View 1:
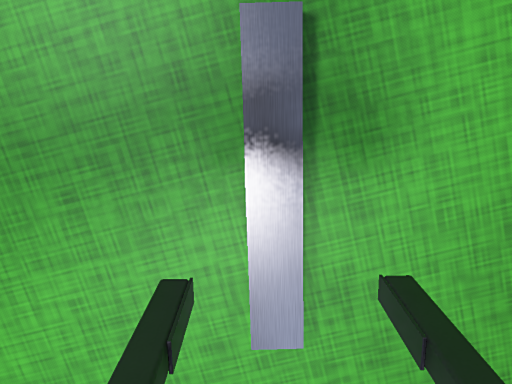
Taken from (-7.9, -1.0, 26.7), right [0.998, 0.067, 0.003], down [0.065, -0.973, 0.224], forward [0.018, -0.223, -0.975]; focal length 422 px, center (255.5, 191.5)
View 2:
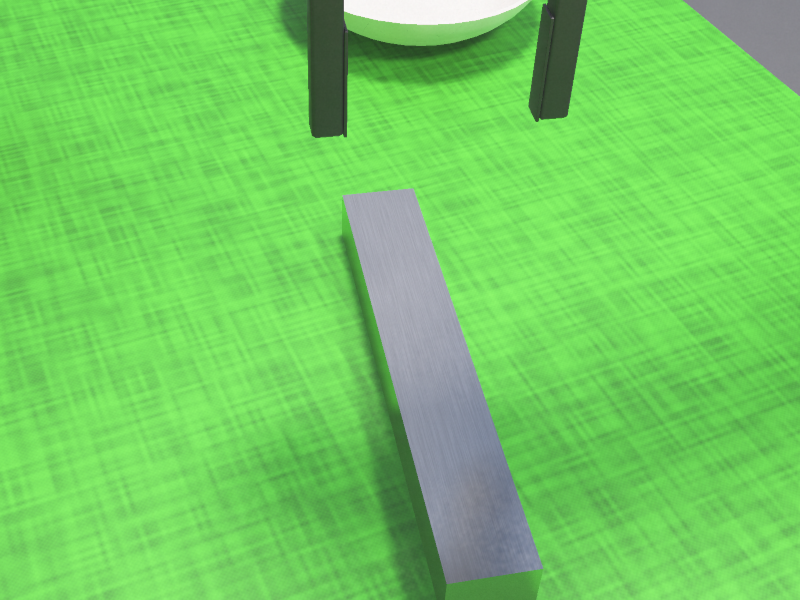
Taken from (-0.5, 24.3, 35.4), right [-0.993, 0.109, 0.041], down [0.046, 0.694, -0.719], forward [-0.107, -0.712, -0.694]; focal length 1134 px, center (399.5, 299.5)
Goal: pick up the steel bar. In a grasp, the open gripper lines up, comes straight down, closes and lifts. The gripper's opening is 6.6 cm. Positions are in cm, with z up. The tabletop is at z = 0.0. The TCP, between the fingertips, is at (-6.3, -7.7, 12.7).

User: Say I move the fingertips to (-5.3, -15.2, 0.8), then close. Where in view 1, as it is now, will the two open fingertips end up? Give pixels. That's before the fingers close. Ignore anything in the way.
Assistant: (230, 313) and (328, 312)

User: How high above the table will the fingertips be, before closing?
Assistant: 0.8 cm

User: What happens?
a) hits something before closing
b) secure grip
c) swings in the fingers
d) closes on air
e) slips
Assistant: c

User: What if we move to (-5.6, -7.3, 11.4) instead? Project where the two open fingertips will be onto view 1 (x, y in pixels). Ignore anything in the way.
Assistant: (218, 266) and (388, 263)

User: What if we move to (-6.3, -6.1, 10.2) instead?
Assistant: (203, 226) and (365, 223)
